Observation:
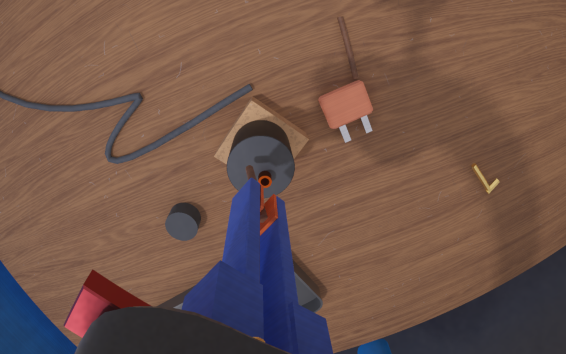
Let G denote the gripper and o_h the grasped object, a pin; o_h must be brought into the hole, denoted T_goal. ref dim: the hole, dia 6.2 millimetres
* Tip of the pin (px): (249, 168)
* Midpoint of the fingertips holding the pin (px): (258, 200)
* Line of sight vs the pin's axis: 28°
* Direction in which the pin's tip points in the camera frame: [-0.21, -0.48, 0.85]
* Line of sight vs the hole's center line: 25°
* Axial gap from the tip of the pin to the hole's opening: 5 mm
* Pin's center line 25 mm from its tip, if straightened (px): (247, 184)
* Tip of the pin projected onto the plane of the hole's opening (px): (249, 166)
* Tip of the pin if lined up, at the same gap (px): (265, 184)
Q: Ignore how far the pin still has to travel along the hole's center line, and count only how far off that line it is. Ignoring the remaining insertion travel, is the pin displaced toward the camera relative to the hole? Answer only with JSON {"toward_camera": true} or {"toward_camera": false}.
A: {"toward_camera": true}
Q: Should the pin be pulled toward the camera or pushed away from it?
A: pushed
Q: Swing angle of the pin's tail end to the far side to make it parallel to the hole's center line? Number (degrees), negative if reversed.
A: -4
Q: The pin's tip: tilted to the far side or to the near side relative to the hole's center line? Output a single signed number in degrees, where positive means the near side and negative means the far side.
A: 4
